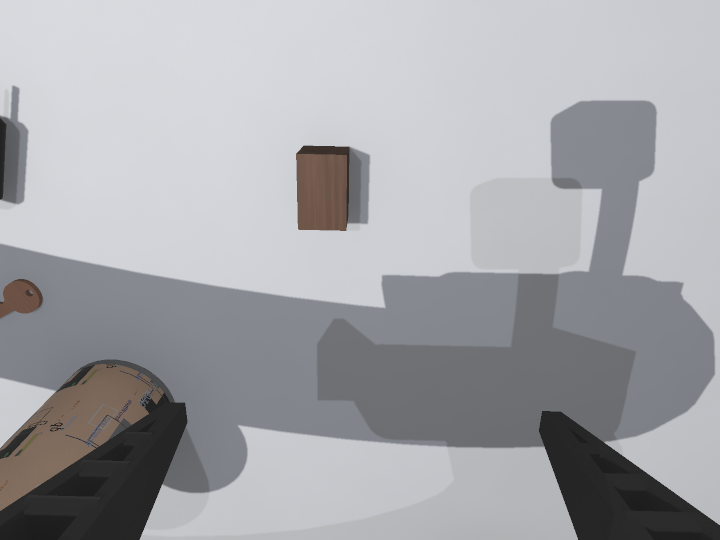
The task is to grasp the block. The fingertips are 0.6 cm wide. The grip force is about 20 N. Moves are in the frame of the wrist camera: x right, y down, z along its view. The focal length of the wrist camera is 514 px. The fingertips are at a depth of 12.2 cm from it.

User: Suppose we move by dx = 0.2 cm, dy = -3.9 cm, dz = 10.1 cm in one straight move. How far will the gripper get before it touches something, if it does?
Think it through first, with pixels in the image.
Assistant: Path of the gripper's tip: [362, 416] to [365, 261]
Height above the table: 15.0 cm to 4.1 cm
Nothing is in the way.
Answer: All the way

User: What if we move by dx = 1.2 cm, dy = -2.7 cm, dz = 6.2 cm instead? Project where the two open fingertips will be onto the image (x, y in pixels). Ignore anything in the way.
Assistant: [277, 289] and [512, 294]

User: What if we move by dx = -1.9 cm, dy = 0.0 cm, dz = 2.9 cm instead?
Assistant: [155, 385] and [442, 392]

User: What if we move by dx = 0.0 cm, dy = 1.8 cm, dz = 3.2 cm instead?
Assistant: [222, 443] and [502, 449]
